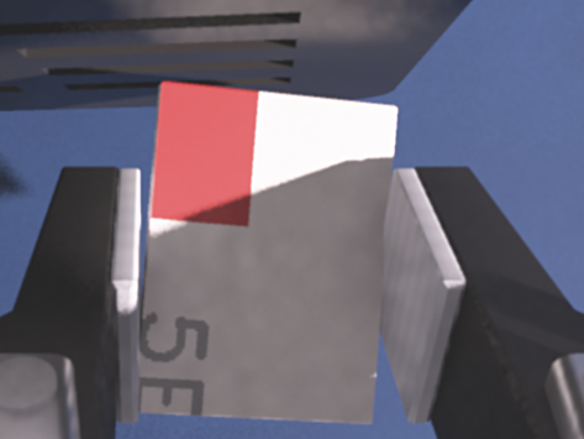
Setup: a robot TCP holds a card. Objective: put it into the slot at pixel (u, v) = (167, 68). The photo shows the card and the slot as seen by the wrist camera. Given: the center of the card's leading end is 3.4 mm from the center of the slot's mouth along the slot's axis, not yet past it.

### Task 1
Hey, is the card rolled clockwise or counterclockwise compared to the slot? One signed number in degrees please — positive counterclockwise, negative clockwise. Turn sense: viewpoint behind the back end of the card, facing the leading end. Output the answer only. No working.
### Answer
-16
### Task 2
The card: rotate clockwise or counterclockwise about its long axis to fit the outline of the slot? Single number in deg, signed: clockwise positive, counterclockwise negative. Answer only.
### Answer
-16
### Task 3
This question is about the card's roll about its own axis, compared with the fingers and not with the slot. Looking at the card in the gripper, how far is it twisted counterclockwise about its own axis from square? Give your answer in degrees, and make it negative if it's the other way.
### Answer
-9
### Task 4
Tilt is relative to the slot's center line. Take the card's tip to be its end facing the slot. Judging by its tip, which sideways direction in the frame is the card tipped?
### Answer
Right
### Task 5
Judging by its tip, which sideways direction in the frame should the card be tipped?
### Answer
Left
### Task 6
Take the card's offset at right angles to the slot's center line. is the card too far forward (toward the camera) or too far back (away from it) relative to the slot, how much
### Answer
too far forward, 2.0 mm
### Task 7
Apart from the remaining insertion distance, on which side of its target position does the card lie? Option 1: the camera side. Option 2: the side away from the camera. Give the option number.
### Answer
1
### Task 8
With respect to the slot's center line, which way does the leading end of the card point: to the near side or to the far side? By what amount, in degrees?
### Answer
near side, 1 degree
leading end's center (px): [279, 95]
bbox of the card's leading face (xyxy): [159, 80, 397, 108]
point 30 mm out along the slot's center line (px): [170, 360]
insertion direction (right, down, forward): [-0.01, -1.00, 0.04]
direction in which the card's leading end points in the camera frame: [0.08, -1.00, 0.02]
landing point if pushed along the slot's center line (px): [278, 61]
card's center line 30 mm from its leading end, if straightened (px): [283, 398]
